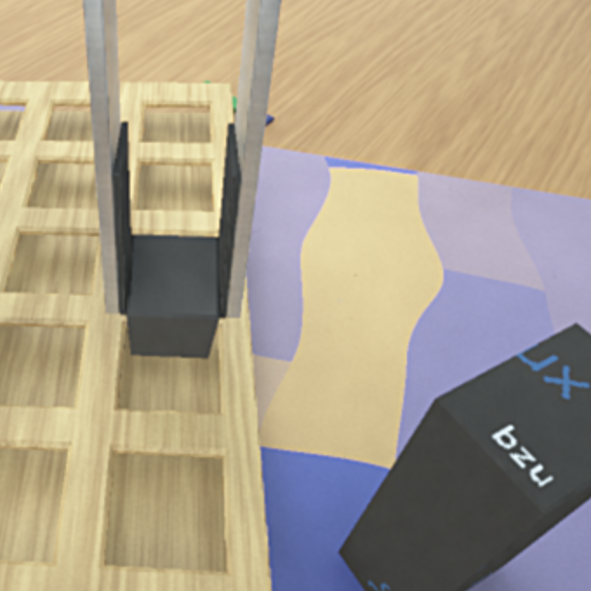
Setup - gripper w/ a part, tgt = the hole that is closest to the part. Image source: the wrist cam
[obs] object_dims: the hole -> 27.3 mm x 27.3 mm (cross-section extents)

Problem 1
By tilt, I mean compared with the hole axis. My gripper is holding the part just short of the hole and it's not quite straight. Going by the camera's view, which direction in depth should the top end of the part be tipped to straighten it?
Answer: Away from the camera

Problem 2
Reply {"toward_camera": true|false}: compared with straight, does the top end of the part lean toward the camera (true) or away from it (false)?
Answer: {"toward_camera": true}

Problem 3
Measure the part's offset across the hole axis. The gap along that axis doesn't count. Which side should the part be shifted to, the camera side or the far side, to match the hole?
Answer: The camera side, 6.0 mm.

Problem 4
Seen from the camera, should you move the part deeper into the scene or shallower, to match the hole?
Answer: Shallower

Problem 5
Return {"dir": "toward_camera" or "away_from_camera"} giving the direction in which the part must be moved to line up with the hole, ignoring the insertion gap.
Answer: {"dir": "toward_camera"}
